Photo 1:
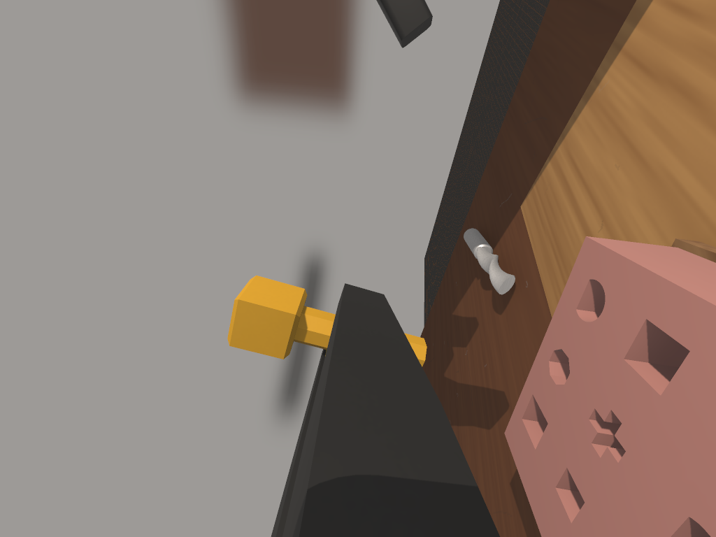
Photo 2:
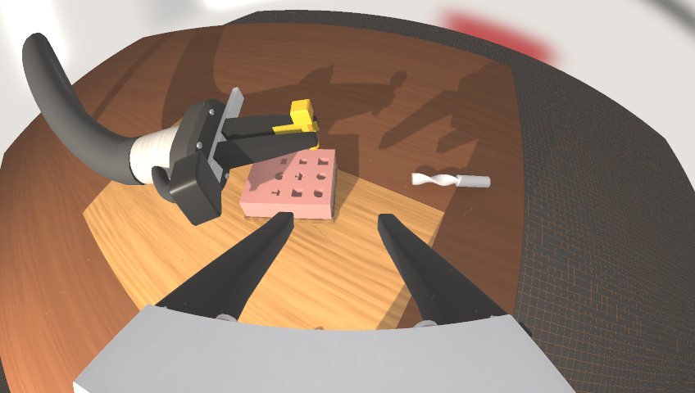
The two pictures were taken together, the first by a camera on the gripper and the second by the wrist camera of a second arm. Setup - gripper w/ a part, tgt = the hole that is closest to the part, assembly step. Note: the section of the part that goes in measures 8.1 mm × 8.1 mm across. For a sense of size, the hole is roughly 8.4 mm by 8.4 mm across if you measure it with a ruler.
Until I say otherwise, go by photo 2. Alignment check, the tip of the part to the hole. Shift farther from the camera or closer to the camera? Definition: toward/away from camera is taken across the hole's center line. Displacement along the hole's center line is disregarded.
closer
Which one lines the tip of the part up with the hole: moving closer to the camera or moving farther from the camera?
closer
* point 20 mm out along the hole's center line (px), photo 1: (477, 354)
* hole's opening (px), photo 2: (321, 176)
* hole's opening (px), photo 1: (558, 366)
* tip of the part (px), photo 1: (419, 355)
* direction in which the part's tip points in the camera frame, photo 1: [0.95, 0.28, 0.12]
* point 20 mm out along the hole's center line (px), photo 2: (319, 159)
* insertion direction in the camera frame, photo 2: [0.00, 0.62, 0.78]
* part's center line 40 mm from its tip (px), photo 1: (260, 313)
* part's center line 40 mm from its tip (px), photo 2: (301, 110)
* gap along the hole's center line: 35 mm
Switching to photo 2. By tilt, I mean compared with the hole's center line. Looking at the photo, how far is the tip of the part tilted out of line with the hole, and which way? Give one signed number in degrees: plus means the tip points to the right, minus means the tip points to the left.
8°
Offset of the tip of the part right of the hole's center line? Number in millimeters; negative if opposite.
-3
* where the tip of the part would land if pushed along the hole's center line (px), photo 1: (564, 377)
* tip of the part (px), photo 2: (314, 145)
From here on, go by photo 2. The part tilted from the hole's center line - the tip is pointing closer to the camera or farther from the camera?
farther
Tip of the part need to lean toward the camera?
Yes
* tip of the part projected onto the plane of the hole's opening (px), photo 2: (317, 175)
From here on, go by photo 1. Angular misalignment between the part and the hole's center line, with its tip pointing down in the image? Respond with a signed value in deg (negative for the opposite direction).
6
